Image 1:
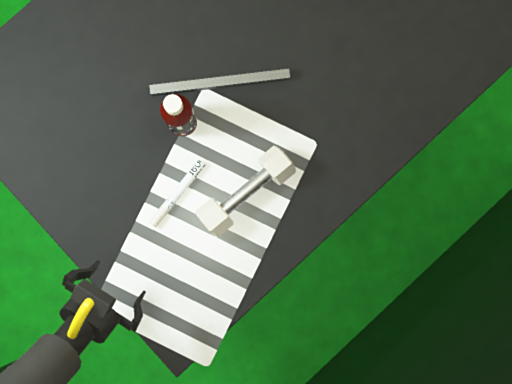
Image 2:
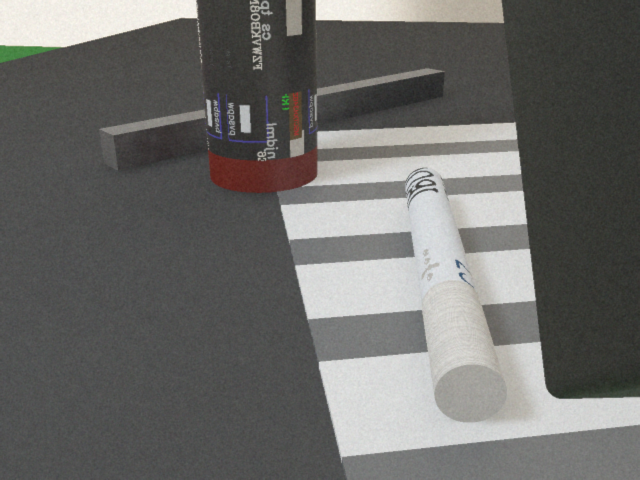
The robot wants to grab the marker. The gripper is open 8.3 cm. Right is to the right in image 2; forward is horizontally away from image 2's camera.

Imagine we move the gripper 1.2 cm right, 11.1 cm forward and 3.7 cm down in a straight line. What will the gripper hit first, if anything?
Nothing
